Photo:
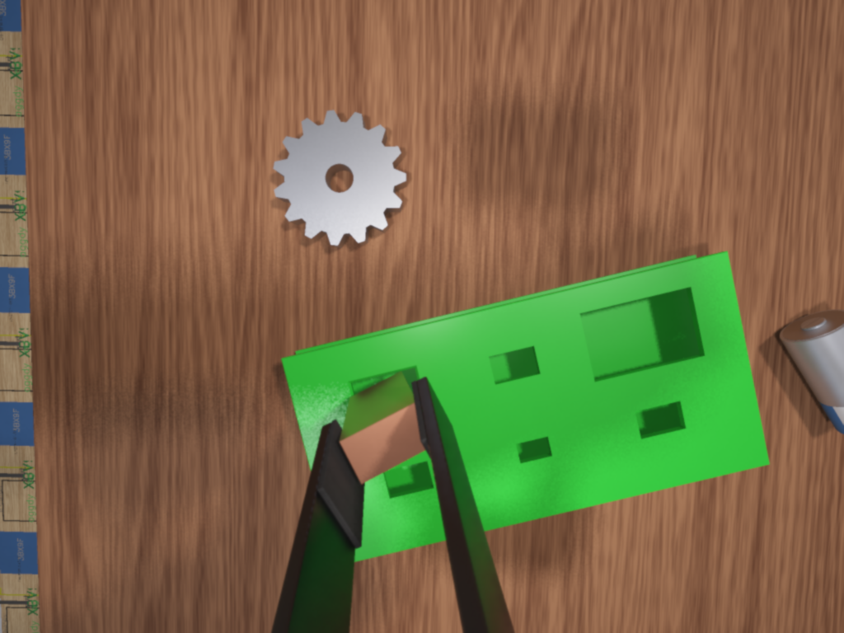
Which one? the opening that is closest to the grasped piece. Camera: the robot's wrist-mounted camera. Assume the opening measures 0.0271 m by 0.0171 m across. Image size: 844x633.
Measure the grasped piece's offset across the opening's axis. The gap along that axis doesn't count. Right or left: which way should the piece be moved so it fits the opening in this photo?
right

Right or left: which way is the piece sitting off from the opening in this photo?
left

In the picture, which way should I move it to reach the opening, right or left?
right

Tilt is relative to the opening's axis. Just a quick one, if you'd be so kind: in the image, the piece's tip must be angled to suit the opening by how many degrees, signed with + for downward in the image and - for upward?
-3°

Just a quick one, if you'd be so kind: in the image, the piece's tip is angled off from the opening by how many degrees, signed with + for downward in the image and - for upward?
+3°

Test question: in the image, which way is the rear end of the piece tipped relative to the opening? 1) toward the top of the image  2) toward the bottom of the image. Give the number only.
1

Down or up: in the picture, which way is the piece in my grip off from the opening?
down

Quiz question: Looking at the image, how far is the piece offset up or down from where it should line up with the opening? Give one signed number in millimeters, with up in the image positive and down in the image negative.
-1 mm

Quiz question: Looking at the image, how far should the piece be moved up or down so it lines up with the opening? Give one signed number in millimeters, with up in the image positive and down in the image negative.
+1 mm

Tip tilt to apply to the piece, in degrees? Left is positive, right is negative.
-6°

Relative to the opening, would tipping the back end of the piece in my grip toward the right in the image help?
No

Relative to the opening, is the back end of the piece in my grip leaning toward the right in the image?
Yes

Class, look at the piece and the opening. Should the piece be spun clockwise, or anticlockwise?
clockwise
